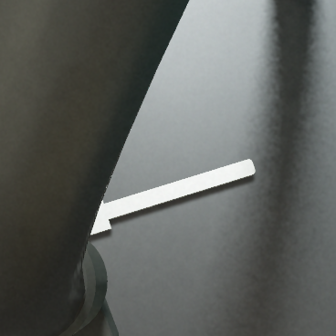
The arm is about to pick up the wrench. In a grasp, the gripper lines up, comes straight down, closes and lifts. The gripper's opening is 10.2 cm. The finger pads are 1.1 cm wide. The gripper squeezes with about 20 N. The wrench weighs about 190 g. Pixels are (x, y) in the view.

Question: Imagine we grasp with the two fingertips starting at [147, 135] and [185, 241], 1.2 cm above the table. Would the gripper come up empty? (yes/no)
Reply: yes
